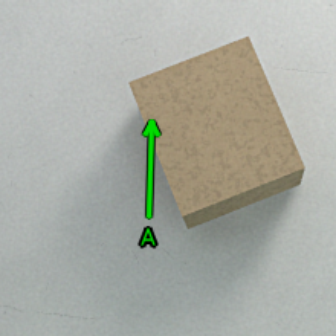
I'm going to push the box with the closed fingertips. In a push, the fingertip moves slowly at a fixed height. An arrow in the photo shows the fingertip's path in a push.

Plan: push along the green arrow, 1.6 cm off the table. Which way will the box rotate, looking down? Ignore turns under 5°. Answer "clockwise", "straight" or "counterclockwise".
clockwise
